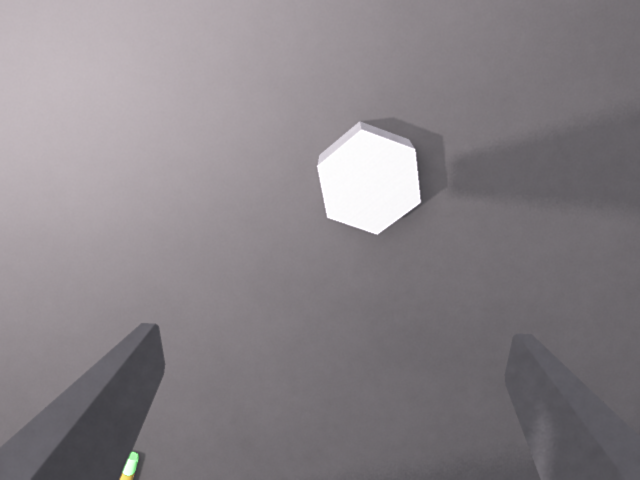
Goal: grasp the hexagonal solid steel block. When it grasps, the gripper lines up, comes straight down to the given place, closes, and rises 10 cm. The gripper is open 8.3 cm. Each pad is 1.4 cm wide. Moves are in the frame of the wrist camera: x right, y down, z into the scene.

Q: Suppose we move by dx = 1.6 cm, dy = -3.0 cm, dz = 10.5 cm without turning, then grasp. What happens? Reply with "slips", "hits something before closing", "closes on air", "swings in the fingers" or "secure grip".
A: slips

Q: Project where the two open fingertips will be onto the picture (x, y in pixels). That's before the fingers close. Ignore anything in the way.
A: (273, 230) and (452, 234)

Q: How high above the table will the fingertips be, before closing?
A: 0.6 cm

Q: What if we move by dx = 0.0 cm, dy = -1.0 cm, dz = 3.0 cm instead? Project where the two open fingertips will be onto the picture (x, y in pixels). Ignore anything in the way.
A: (194, 291) and (468, 298)

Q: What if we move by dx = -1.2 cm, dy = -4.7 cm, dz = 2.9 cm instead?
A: (154, 168) and (428, 173)

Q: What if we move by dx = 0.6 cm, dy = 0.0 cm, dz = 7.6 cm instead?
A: (240, 303) and (447, 308)

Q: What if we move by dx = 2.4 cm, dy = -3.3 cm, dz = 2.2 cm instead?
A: (271, 214) and (563, 220)

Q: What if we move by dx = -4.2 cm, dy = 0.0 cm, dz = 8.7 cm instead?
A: (134, 299) and (327, 304)

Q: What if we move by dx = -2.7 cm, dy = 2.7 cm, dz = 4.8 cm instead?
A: (130, 390) and (370, 398)

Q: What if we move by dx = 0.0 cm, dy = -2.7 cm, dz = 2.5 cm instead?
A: (191, 236) and (473, 242)
